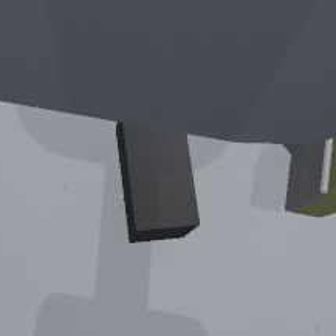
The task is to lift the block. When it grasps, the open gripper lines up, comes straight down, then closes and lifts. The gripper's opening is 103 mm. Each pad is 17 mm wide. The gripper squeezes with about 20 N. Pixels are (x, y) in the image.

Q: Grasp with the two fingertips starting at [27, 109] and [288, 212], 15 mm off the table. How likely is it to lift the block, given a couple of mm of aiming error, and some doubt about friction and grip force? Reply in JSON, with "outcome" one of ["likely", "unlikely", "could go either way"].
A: {"outcome": "likely"}
